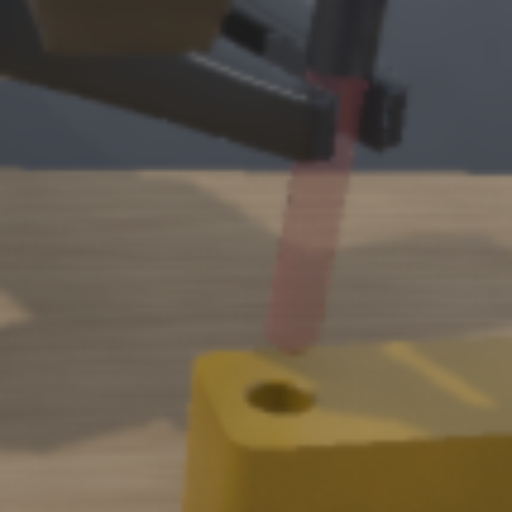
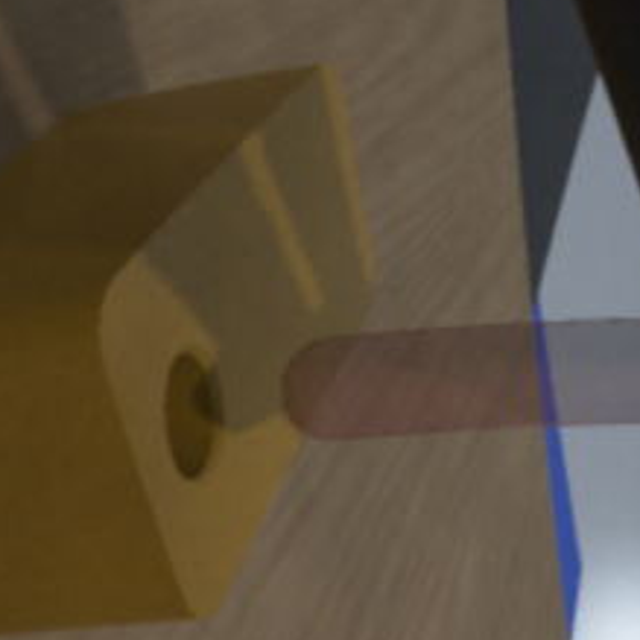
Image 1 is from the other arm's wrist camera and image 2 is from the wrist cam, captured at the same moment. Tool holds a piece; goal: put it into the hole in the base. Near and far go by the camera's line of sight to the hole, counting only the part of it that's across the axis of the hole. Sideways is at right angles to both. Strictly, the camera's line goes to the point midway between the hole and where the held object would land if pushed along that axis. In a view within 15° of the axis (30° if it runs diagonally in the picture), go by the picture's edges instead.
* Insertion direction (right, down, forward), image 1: [-0.05, 0.88, 0.47]
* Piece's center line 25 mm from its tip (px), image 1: (315, 201)
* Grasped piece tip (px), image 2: (284, 392)
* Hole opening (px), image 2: (195, 415)
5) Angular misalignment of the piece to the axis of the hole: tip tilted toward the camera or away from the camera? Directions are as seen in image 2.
Toward
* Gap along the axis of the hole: 7.5 mm
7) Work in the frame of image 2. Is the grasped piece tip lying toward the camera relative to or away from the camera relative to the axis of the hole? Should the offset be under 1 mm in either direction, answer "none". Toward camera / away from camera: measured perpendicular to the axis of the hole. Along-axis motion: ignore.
none
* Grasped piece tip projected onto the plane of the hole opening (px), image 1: (284, 394)
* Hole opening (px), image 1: (280, 396)
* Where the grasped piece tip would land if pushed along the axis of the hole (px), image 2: (197, 402)
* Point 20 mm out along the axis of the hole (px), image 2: (438, 392)
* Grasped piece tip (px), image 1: (289, 351)
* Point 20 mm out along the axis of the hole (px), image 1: (292, 279)
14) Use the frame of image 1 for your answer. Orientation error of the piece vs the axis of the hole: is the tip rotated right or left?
Left
